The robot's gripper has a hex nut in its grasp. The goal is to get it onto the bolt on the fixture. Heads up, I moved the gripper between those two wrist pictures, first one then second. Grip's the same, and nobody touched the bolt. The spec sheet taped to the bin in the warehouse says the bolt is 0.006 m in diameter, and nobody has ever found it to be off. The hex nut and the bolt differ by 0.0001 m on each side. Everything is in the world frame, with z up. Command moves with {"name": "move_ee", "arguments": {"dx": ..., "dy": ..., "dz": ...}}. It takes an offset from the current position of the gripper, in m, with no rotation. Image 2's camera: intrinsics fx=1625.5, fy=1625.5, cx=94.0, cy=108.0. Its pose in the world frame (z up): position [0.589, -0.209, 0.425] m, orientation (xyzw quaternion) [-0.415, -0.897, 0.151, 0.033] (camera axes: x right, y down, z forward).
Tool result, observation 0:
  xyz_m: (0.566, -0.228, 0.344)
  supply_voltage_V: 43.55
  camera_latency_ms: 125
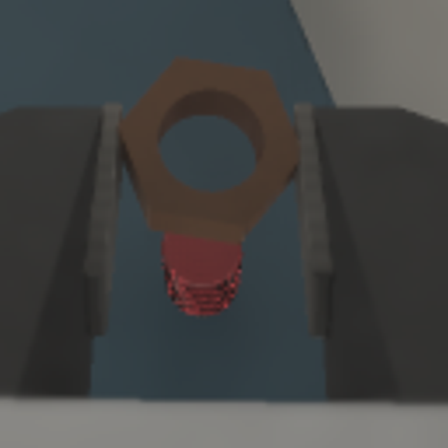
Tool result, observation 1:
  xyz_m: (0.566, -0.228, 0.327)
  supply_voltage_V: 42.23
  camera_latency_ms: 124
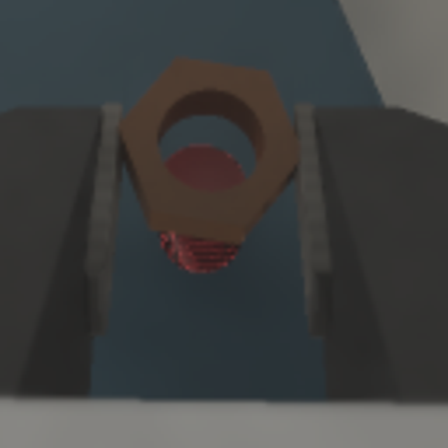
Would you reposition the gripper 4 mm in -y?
{"name": "move_ee", "arguments": {"dx": 0.000, "dy": -0.004, "dz": 0.000}}
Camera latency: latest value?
124 ms
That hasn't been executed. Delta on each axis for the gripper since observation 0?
(0.000, 0.000, -0.017)
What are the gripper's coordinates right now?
(0.566, -0.228, 0.327)
